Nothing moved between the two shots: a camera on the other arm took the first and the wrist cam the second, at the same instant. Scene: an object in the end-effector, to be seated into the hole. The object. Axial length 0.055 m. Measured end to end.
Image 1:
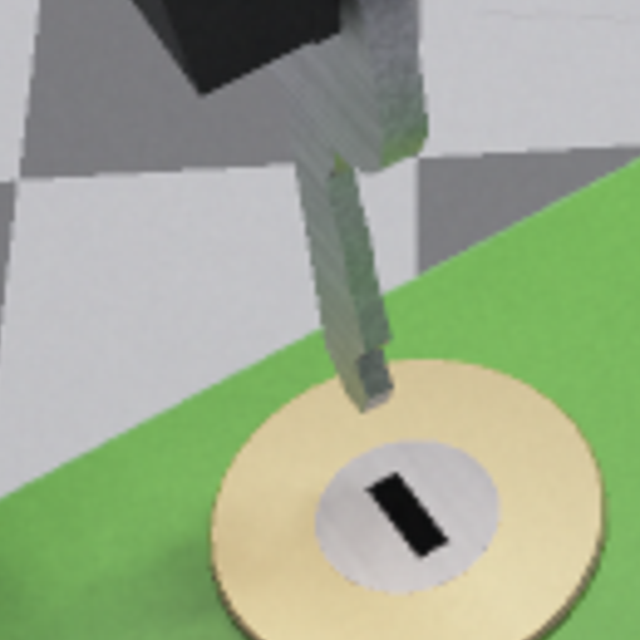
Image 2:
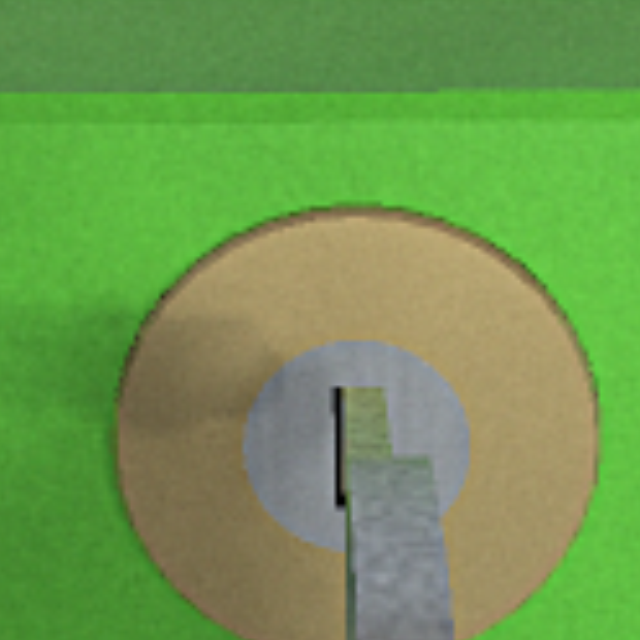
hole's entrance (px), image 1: (407, 515)
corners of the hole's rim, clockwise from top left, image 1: (365, 488), (396, 471), (450, 542), (418, 560)
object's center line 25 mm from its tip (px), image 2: (379, 623)
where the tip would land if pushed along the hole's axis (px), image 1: (381, 472)
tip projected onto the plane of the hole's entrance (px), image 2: (362, 376)
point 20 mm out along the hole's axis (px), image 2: (356, 594)
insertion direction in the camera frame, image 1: [-0.01, 0.67, 0.74]
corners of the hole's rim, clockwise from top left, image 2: (333, 385), (379, 385), (380, 507), (335, 508)
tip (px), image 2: (362, 432)

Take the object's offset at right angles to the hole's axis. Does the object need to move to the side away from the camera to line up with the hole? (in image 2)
Yes

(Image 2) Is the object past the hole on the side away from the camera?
No
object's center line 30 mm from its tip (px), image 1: (320, 102)
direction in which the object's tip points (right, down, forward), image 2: [-0.04, -0.28, 0.96]

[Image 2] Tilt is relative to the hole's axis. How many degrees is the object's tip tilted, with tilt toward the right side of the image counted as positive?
-2°

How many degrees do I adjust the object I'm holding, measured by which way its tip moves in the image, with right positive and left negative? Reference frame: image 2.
2°
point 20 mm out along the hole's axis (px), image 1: (377, 343)
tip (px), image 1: (367, 398)

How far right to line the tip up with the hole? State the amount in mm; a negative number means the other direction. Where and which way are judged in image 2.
-0.3

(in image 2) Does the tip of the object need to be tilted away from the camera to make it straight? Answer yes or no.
no

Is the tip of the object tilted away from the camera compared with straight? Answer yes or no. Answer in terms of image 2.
yes
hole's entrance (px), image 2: (357, 447)
